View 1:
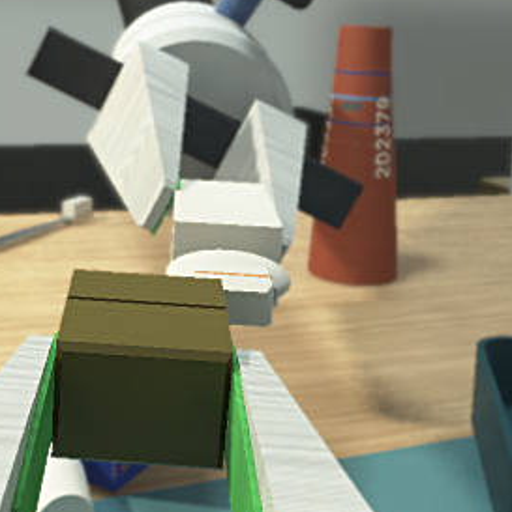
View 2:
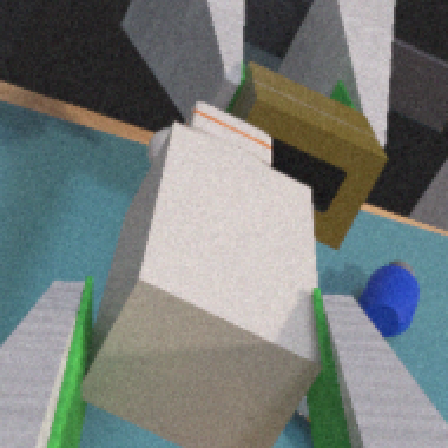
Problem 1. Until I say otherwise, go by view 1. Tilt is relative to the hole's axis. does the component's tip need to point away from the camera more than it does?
yes
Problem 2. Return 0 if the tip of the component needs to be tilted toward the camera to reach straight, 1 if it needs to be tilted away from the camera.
1
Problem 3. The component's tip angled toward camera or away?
toward
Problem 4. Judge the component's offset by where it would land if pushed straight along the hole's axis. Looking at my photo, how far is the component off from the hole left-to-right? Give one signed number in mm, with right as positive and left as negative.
+14.5 mm
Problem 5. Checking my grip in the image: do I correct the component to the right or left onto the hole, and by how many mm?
Left, 14.5 mm
